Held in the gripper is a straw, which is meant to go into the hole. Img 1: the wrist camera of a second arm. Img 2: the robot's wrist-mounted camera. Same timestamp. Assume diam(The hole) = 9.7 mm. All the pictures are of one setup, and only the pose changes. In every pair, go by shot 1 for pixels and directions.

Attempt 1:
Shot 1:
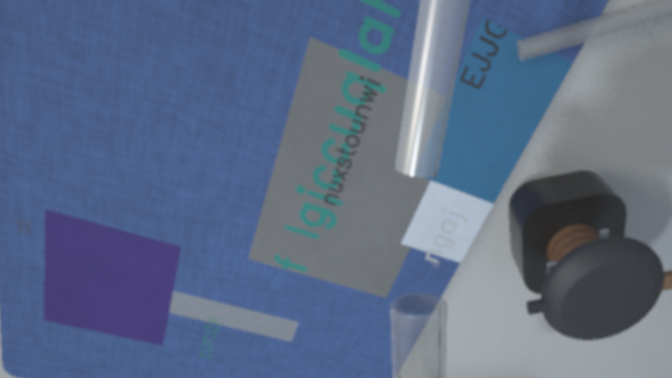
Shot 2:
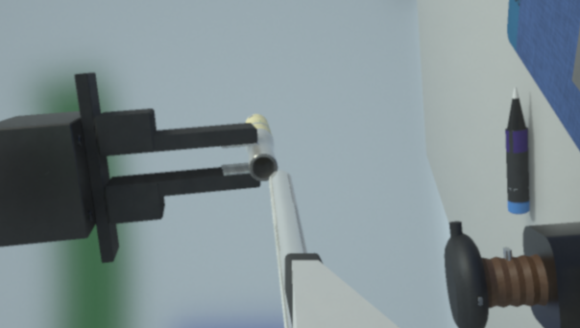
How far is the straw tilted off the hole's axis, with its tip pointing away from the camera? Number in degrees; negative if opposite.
1

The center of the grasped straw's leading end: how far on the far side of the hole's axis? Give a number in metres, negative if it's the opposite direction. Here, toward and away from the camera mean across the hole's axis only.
0.0056

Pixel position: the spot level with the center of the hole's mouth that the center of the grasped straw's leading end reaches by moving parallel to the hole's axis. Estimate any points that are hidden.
(417, 292)

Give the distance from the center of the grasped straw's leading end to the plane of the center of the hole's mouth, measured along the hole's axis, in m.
0.0278 m

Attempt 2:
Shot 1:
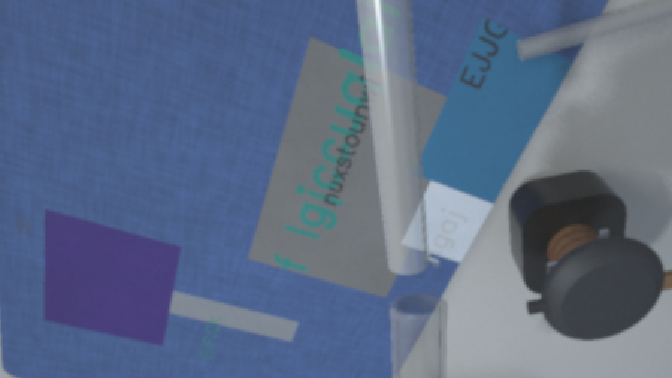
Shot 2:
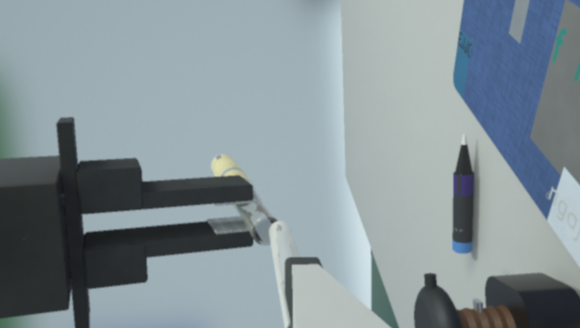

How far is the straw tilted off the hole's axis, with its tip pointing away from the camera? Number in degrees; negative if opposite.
10

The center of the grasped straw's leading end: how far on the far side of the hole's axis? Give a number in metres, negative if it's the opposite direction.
0.0036

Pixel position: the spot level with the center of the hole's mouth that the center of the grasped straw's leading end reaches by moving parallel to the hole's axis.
(409, 296)

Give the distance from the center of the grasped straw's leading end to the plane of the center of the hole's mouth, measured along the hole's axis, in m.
0.0080 m
